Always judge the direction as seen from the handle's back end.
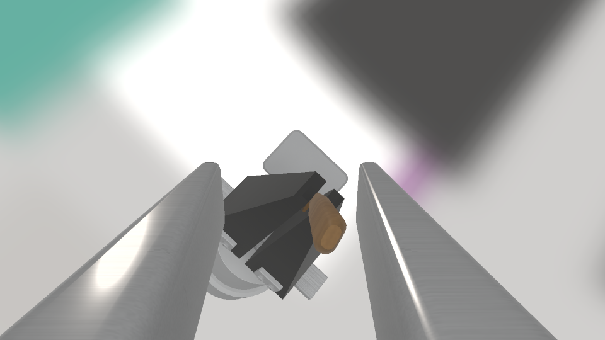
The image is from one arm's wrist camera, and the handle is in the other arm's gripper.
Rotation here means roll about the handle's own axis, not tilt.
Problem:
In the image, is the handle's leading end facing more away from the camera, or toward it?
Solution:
Toward
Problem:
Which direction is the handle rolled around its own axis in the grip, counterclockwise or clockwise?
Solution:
Clockwise
